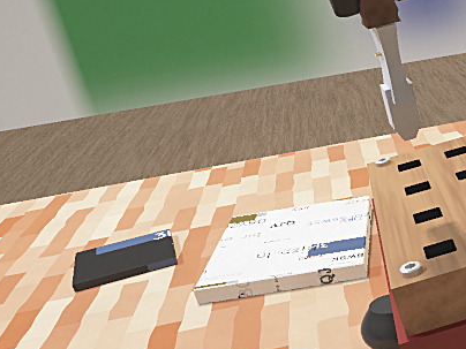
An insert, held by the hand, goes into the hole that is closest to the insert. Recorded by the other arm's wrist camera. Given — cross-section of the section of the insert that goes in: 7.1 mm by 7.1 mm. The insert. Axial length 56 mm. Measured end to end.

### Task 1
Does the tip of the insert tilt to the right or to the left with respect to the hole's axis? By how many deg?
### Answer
left, 2°
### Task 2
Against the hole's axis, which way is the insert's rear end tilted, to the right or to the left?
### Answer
right
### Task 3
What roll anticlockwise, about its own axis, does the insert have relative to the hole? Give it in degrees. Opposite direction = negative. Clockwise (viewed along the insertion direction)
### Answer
5
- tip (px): (409, 138)
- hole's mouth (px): (427, 215)
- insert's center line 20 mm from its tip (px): (389, 59)
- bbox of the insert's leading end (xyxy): [402, 135, 416, 141]
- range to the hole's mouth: 20.0 cm
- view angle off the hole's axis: 68°
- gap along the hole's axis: 21.6 mm
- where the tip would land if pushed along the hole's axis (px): (430, 214)
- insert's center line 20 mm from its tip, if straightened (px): (386, 59)
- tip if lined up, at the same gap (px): (405, 139)
